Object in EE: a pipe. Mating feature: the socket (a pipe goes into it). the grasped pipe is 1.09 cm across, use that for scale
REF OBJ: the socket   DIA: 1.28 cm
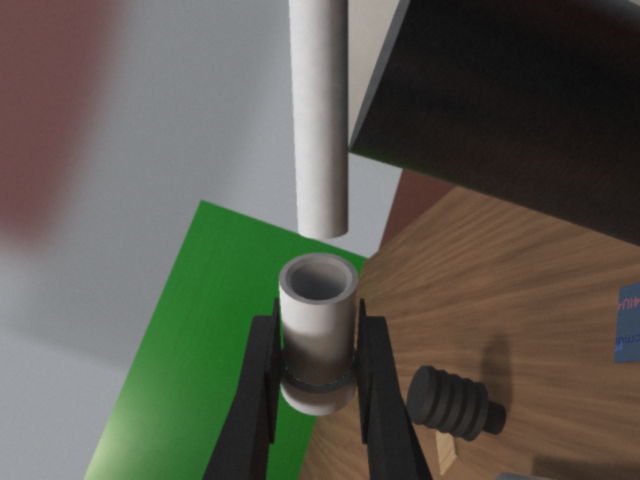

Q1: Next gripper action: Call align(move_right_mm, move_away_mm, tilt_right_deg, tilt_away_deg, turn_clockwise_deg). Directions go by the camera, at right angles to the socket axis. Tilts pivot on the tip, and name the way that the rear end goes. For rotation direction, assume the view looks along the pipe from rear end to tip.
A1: align(-1.0, -4.7, 1, -16, 0)
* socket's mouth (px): [318, 277]
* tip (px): [323, 230]
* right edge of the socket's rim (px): [347, 277]
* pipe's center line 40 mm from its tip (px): [319, 28]
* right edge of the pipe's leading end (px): [348, 229]
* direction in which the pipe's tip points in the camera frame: [0.02, 0.93, 0.36]
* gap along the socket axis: 9 mm
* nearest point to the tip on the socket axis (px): [318, 243]
